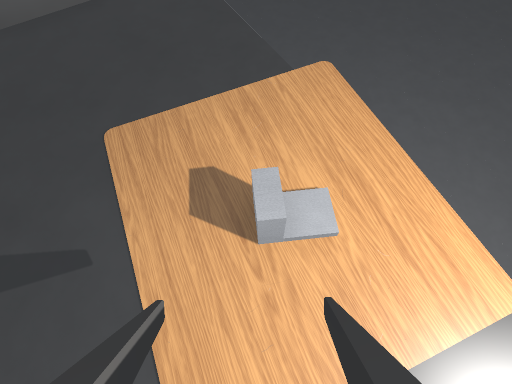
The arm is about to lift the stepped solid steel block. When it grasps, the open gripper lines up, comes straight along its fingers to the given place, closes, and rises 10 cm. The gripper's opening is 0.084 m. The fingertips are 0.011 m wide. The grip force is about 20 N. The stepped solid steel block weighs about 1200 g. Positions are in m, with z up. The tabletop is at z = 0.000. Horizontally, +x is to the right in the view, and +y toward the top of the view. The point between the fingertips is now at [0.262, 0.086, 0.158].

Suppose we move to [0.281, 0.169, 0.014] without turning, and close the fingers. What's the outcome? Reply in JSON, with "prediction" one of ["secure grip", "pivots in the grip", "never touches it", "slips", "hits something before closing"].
{"prediction": "never touches it"}
